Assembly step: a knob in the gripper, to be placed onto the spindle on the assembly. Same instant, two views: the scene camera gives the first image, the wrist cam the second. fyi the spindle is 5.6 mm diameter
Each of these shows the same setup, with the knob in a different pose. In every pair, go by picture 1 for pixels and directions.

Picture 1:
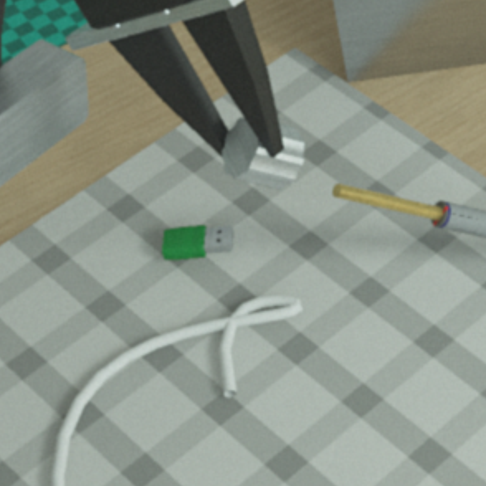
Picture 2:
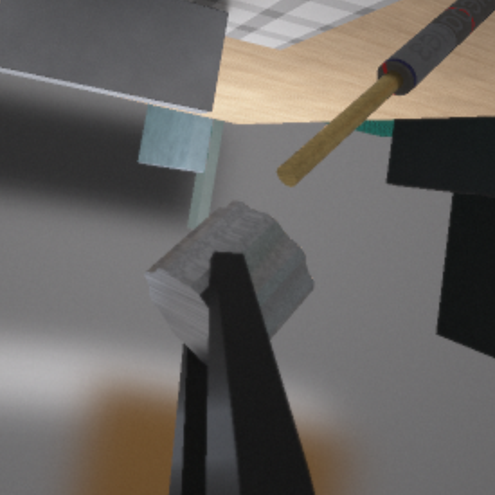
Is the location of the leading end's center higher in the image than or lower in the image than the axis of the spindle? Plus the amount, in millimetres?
higher, 7 mm
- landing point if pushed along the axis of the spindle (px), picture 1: [331, 169]
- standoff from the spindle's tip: 21 mm

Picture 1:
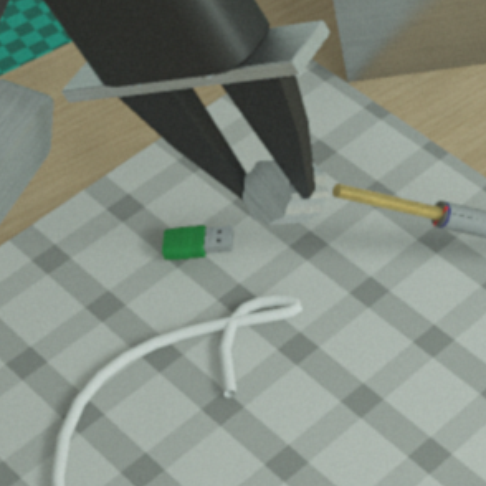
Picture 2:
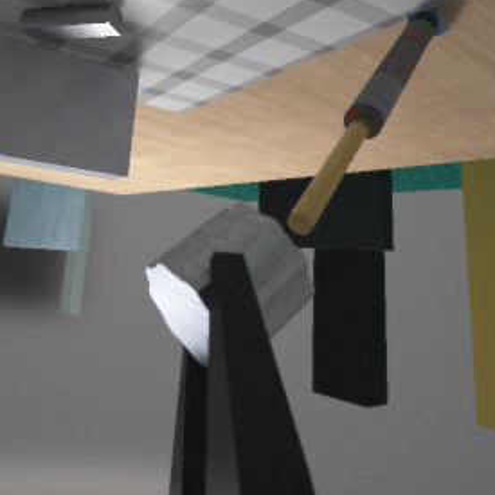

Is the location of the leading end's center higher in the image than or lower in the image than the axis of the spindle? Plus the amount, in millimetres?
lower, 3 mm
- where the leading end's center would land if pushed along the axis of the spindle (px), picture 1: [334, 197]
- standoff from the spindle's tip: 14 mm
